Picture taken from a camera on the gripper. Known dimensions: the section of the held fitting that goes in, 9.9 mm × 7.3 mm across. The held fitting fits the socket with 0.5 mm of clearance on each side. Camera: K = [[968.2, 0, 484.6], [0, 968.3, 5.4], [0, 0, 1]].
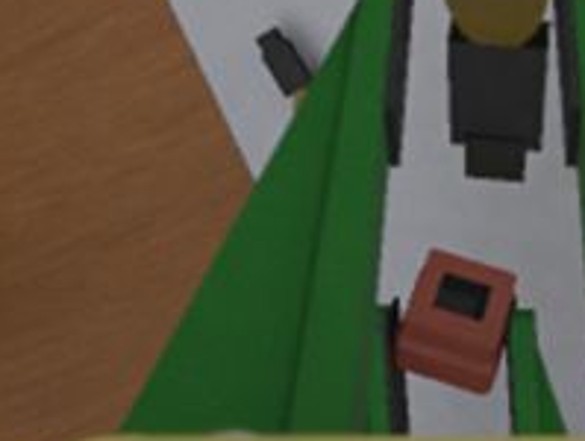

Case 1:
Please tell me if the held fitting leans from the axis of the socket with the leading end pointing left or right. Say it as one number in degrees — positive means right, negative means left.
7
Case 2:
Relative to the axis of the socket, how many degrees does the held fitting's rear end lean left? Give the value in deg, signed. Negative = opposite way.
7
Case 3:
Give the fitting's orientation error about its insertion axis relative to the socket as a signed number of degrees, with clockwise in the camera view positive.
-9°
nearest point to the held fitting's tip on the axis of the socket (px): [489, 167]
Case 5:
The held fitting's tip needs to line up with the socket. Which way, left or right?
left
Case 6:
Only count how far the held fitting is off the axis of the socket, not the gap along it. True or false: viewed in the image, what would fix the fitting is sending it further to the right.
False
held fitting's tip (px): [496, 164]
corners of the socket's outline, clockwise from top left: [443, 271], [492, 286], [482, 322], [431, 306]
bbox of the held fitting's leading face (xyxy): [466, 145, 526, 183]
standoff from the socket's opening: 50.1 mm
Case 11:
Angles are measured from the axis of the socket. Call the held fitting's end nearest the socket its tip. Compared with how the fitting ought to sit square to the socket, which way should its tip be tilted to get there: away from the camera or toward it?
Away from the camera
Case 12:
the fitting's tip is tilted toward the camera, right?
yes
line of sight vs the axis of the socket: 25°
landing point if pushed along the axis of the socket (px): [468, 293]
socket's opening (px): [462, 296]
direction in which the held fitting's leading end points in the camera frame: [0.00, 0.74, 0.68]
